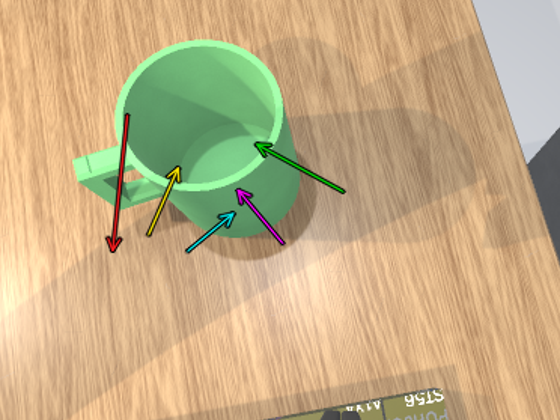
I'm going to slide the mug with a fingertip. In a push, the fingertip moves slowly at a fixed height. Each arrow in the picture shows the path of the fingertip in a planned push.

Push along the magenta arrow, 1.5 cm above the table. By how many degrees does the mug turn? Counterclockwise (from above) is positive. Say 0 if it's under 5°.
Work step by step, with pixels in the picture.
The push goes from [282, 243] to [238, 190].
In the picture, it goes mostly up.
The center of mass is at [214, 158]. Projected to the push's height, it's at [222, 170].
The push's line passes through the center of mass.
Pushing up, through the center of mass, slides it with almost no turn.
Answer: 0
